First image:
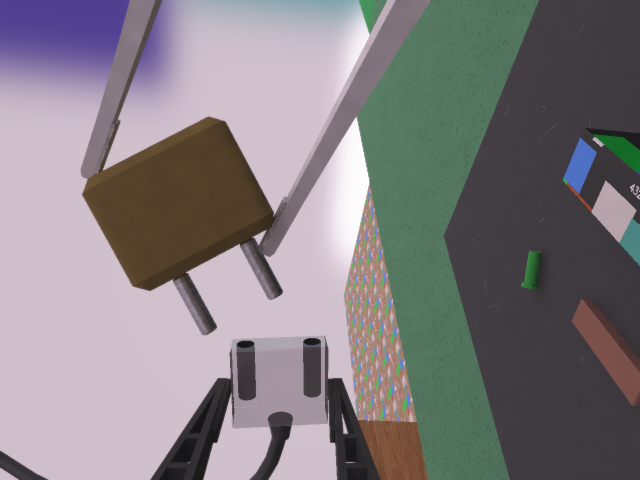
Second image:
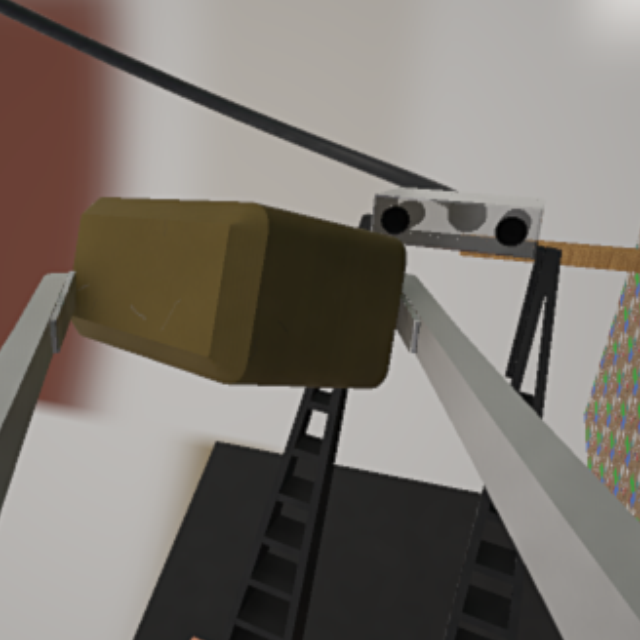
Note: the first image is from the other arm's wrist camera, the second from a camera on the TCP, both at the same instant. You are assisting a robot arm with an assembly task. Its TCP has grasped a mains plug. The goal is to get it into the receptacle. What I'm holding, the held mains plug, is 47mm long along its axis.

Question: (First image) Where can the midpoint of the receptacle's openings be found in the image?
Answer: [278, 342]
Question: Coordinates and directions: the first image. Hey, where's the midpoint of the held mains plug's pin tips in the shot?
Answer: [243, 314]
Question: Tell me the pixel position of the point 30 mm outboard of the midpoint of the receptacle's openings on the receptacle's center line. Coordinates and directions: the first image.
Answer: [276, 241]
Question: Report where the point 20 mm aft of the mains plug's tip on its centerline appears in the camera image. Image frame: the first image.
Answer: [206, 245]
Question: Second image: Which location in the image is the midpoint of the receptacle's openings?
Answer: [451, 225]
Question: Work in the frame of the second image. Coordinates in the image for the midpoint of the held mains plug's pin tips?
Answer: [372, 308]
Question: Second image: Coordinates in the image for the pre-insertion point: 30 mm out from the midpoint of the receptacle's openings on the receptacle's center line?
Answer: [422, 247]
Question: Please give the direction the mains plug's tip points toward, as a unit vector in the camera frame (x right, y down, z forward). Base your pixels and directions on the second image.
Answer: [0.78, 0.10, 0.62]
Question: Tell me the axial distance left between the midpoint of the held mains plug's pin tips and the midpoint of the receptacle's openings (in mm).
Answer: 14.2
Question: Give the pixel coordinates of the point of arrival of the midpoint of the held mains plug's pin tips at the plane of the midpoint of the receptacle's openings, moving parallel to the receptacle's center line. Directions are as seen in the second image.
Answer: [389, 293]
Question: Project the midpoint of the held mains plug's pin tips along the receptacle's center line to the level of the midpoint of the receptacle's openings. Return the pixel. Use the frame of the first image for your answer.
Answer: [245, 365]
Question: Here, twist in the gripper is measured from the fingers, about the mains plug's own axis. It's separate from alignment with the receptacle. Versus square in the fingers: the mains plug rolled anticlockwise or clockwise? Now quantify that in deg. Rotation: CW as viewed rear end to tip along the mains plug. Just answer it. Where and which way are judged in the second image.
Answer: 14.2° clockwise
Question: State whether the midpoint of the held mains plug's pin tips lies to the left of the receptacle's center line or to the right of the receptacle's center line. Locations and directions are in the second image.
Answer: Left
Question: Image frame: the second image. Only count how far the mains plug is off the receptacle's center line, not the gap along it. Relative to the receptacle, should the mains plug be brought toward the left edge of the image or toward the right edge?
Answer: It should be brought toward the right edge.
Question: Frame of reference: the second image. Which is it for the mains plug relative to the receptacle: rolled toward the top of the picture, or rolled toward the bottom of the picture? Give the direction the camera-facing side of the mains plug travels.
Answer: Up
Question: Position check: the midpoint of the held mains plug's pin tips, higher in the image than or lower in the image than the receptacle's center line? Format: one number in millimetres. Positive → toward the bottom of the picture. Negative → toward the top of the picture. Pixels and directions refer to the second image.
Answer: +12.7
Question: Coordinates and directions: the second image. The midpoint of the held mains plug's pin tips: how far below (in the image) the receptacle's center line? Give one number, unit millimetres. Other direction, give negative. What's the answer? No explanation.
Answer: +12.7
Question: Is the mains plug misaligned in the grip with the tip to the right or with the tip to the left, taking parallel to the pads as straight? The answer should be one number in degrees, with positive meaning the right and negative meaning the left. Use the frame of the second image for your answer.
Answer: +51.1
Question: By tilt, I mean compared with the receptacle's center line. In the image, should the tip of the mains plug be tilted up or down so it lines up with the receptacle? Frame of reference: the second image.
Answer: up
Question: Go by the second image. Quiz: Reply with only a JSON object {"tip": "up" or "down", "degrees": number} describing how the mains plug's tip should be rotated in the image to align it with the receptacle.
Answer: {"tip": "up", "degrees": 12.9}
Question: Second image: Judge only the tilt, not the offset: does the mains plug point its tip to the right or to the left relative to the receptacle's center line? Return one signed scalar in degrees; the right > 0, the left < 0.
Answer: +26.0
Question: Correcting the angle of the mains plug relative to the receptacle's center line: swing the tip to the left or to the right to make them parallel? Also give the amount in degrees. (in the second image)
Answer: 26.0° left
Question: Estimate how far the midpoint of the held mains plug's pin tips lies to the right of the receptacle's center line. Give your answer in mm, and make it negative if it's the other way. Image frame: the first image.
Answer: -9.3
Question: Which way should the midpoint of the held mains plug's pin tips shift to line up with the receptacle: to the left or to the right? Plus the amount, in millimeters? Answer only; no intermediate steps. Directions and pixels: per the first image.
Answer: 9.3 mm right
